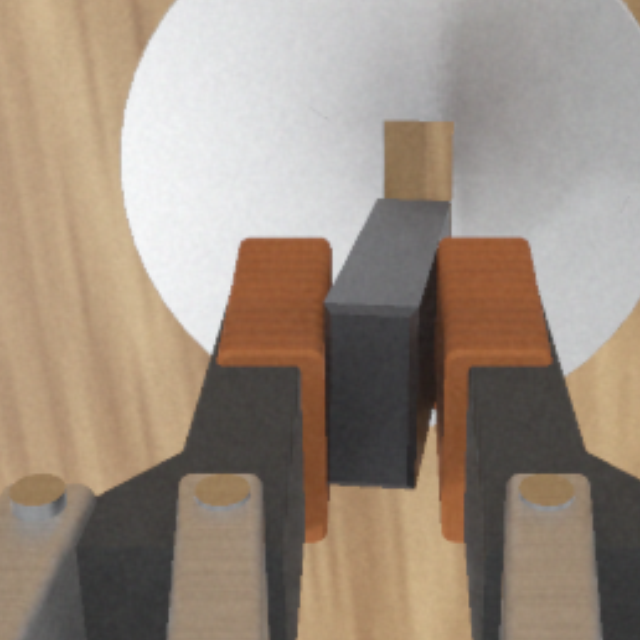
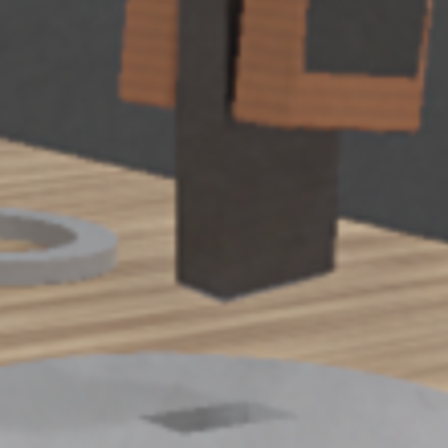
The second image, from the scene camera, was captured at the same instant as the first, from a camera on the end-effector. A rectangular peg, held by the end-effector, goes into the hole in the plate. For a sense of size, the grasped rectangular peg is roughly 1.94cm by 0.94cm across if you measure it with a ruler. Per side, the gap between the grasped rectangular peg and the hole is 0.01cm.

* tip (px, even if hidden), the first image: (413, 271)
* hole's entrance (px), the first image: (417, 188)
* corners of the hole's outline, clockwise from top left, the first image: (383, 120), (453, 121), (451, 255), (383, 253)
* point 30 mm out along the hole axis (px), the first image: (410, 271)
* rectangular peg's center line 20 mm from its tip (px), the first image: (397, 317)
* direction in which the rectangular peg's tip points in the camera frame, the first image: [0.11, -0.27, 0.96]
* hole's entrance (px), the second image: (217, 416)
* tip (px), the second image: (255, 281)
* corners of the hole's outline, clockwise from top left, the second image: (135, 417), (249, 400), (298, 416), (183, 434)
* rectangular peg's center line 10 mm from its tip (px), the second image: (257, 207)
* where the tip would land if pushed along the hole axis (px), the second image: (247, 412)
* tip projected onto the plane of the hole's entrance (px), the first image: (416, 223)

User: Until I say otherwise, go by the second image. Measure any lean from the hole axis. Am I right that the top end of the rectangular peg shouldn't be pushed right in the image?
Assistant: No

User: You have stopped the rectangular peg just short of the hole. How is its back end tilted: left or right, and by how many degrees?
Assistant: Left, 3°

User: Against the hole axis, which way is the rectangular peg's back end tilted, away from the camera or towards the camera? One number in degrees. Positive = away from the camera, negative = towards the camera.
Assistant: -7

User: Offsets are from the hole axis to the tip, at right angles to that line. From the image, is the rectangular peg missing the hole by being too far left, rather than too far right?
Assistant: No

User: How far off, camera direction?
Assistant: 3.4 mm too far from the camera.

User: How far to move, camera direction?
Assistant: 3.4 mm toward the camera.

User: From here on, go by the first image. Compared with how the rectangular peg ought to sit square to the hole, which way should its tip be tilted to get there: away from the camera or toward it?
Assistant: Toward it

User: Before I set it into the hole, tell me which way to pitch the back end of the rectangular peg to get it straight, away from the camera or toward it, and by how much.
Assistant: Away from the camera by 6°
